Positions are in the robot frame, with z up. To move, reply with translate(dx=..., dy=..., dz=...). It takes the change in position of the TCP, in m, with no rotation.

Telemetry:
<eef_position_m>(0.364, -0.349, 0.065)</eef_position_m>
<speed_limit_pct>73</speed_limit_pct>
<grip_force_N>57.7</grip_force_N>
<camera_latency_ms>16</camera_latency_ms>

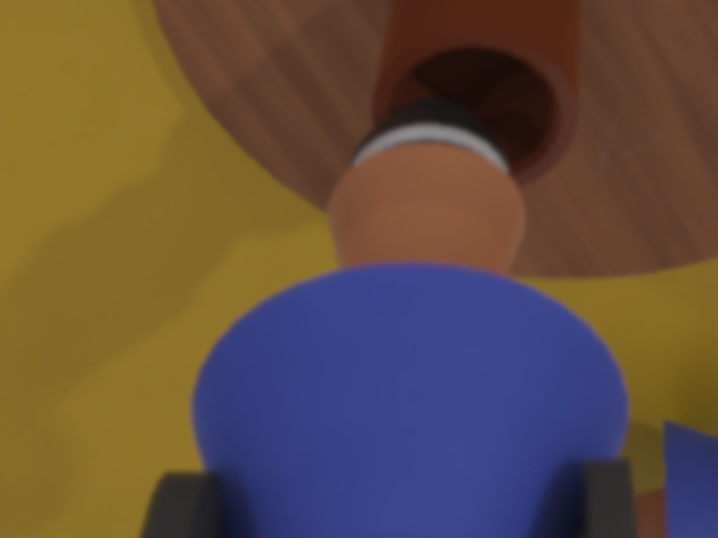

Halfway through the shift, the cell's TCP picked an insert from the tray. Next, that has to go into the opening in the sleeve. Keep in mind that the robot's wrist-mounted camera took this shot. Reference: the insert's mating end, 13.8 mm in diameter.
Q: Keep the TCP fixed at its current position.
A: translate(dx=0.000, dy=0.000, dz=0.000)
